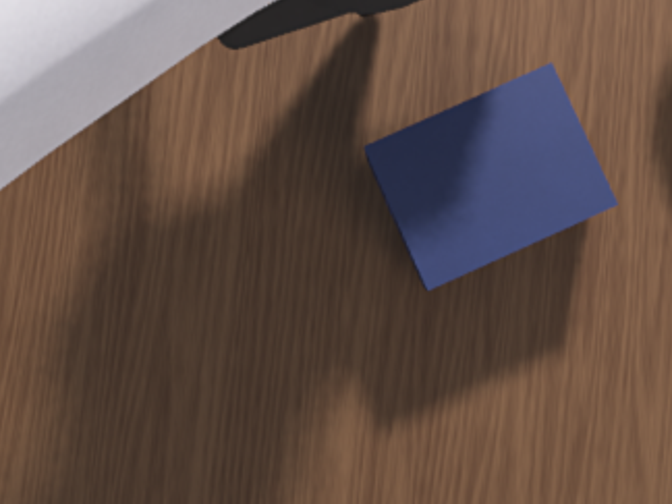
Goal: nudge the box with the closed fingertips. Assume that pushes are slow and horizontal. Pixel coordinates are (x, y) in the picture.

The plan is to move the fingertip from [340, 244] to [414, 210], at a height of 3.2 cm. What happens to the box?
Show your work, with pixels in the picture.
In the picture, it goes mostly right.
The center of mass is at [483, 181].
The push's line passes through the center of mass.
Pushing right, through the center of mass, slides it with almost no turn.
Answer: It slides along with almost no turn.
